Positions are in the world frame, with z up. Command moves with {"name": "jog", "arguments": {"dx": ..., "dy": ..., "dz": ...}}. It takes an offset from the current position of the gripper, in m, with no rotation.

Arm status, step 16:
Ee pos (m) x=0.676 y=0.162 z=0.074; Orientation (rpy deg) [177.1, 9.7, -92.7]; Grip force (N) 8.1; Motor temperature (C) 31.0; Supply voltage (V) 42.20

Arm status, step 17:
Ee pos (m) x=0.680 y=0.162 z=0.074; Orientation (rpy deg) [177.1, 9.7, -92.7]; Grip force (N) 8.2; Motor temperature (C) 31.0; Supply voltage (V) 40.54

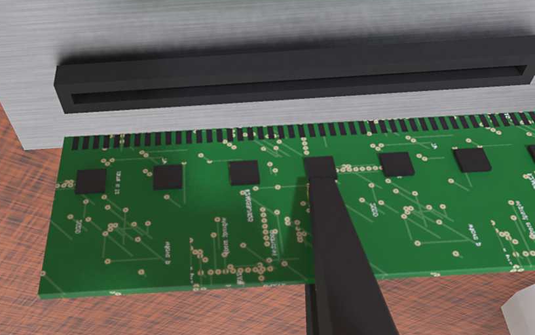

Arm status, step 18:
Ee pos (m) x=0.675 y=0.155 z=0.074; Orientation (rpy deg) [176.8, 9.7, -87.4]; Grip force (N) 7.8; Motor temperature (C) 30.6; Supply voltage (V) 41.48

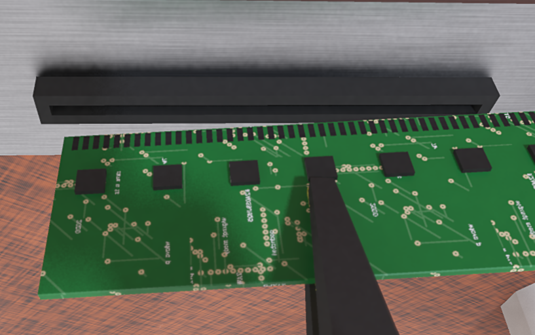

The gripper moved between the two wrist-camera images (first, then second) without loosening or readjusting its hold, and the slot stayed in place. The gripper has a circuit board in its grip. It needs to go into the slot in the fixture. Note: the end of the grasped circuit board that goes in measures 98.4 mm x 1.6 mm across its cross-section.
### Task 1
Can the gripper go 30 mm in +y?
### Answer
{"name": "jog", "arguments": {"dx": 0.000, "dy": 0.030, "dz": 0.000}}
